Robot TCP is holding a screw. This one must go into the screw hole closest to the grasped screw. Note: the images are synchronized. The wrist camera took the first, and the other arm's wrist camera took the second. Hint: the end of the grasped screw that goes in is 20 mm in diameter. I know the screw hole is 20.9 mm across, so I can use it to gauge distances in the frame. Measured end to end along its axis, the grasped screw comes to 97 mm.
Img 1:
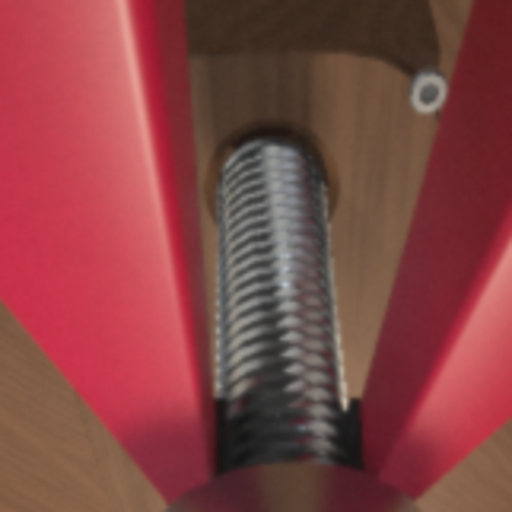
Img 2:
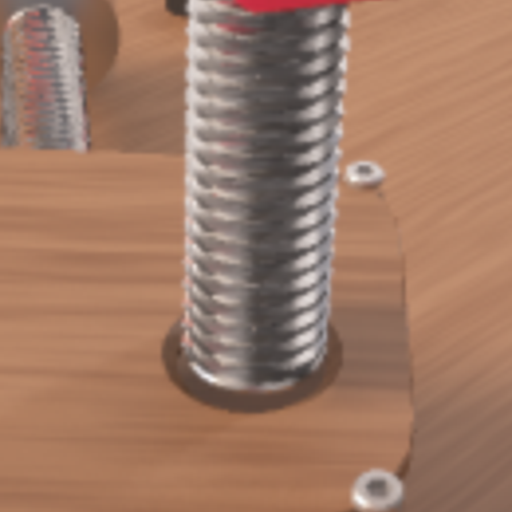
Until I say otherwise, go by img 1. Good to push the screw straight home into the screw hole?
Yes. It's lined up and straight, so guide it straight in.
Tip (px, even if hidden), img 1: (270, 191)
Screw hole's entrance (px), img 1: (272, 192)
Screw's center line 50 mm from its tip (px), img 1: (280, 393)
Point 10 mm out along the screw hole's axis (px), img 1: (273, 227)
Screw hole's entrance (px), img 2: (252, 350)
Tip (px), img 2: (255, 348)
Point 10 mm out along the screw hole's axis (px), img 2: (255, 291)
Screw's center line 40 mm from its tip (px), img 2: (265, 97)
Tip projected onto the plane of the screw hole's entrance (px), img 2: (255, 349)
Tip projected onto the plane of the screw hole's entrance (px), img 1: (270, 190)
